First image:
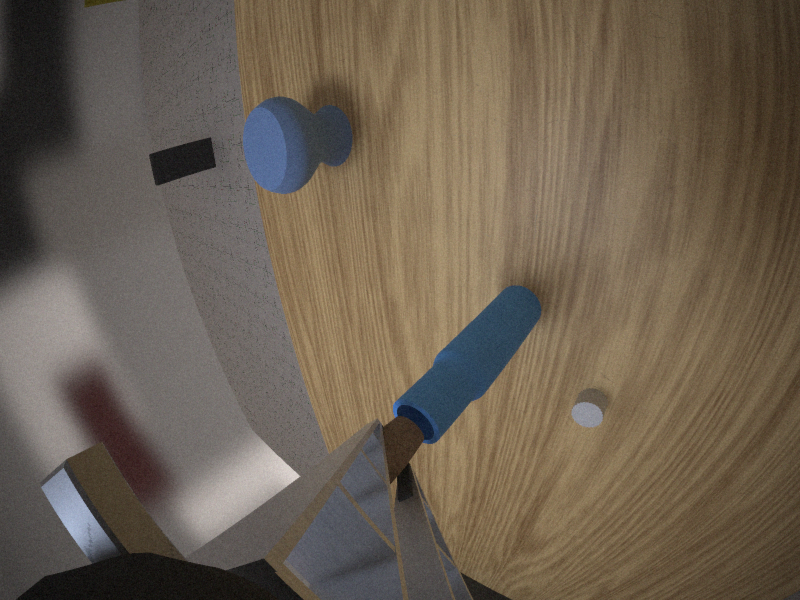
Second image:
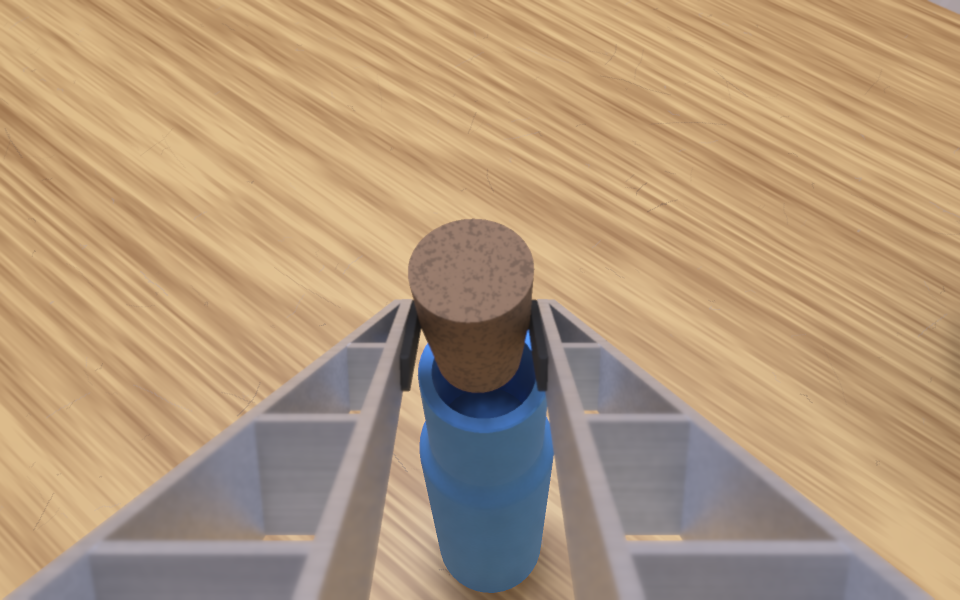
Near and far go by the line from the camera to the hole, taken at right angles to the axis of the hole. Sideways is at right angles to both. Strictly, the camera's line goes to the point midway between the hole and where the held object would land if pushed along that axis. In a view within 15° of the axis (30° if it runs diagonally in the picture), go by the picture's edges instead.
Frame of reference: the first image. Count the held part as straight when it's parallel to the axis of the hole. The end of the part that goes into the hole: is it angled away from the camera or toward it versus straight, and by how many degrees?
Toward the camera, 2°
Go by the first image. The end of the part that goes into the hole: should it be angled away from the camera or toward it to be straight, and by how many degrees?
Away from the camera, 2°
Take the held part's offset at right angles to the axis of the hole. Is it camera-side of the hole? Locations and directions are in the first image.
No.
